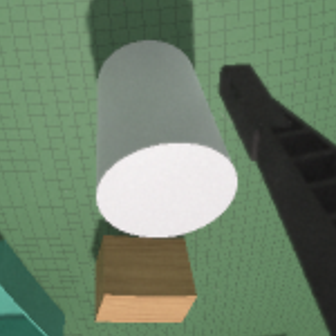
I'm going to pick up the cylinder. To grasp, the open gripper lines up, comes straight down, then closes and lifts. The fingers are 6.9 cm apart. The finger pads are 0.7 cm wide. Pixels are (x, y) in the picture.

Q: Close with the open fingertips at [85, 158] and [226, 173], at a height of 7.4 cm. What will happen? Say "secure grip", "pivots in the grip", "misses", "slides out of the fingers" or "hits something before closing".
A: secure grip
